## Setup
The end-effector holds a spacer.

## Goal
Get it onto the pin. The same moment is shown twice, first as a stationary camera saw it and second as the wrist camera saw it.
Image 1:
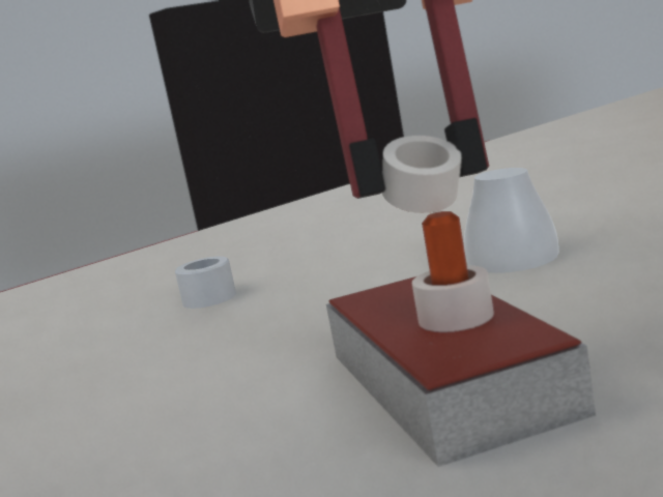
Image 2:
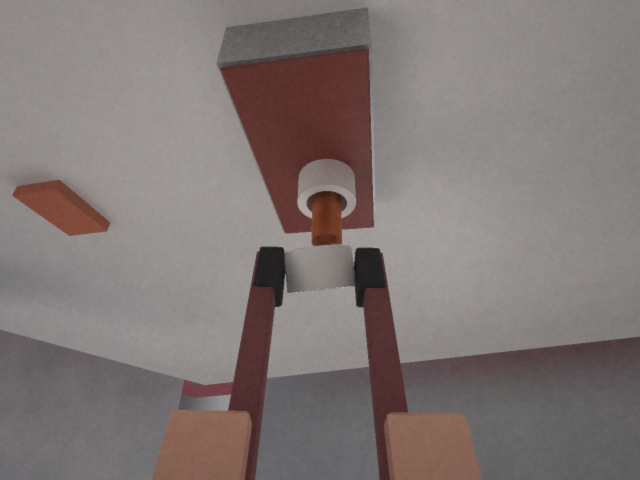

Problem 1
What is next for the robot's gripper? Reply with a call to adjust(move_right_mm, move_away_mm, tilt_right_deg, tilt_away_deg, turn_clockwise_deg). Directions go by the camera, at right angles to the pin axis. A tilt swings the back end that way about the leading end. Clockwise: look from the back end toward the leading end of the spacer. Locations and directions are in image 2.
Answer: adjust(3.4, 8.4, -6, -24, 0)
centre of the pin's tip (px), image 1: (439, 214)
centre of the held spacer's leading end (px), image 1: (419, 192)
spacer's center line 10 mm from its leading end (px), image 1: (421, 165)
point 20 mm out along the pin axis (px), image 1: (429, 152)
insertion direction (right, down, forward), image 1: [0.18, 0.96, 0.23]
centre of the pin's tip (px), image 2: (326, 246)
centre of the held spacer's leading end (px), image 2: (317, 250)
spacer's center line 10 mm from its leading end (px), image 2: (320, 278)
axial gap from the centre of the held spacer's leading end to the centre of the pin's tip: 0.65 cm
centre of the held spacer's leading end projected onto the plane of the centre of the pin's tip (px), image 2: (317, 234)
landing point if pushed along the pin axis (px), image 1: (422, 212)
